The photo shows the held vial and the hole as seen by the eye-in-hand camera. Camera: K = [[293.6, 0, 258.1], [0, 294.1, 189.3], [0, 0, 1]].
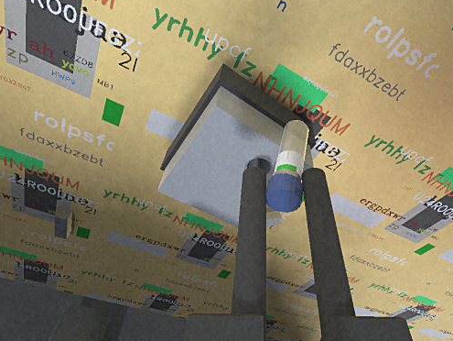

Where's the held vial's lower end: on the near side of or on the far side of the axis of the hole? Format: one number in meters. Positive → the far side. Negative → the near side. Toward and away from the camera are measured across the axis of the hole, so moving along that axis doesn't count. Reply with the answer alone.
-0.031
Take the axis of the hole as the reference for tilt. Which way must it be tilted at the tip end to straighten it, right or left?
left
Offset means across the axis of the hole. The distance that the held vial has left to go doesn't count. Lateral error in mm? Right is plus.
23 mm
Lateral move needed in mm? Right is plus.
-23 mm
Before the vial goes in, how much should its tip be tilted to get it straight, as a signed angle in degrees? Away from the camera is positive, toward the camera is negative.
+5°
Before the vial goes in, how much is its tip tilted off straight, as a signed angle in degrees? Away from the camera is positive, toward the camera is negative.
-5°
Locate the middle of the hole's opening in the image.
(258, 169)
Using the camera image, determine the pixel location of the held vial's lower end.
(296, 129)
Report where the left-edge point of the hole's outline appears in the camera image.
(246, 169)
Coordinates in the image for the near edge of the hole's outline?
(257, 159)
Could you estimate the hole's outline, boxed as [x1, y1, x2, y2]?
[246, 159, 270, 178]
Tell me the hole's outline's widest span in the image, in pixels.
24 px
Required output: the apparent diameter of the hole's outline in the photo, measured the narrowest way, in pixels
18 px
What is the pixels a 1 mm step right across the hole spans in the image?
1.6
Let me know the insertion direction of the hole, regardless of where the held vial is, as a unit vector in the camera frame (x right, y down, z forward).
[0.02, -0.70, 0.71]
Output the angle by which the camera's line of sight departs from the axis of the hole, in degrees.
41°
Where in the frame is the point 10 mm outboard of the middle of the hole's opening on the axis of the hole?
(258, 180)
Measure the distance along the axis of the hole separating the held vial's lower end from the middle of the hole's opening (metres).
0.004 m
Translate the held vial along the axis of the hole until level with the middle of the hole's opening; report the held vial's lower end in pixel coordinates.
(296, 125)
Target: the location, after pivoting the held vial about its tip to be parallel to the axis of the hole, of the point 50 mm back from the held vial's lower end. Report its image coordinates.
(305, 195)
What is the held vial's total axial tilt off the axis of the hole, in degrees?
12°
